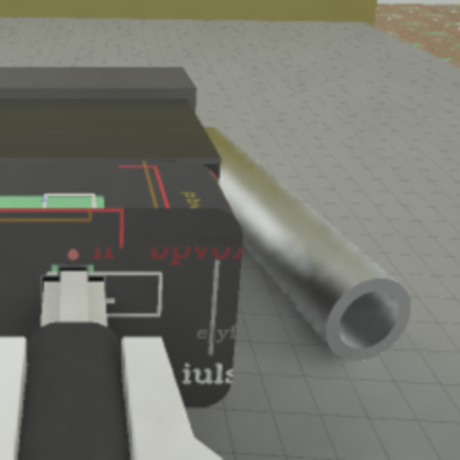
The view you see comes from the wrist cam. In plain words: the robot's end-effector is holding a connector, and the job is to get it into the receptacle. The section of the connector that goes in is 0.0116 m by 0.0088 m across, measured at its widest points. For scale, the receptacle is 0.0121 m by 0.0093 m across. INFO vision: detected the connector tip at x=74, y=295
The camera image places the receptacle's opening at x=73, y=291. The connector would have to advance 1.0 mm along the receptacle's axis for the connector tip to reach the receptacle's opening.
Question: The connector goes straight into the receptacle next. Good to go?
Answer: Yes. It's lined up and straight, so slide it straight in.

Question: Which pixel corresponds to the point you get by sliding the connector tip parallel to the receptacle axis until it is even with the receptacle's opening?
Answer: x=74, y=291

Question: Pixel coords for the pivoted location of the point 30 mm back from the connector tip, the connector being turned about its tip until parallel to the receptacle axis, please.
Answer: x=73, y=433

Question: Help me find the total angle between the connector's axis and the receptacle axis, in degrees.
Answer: 0 degrees
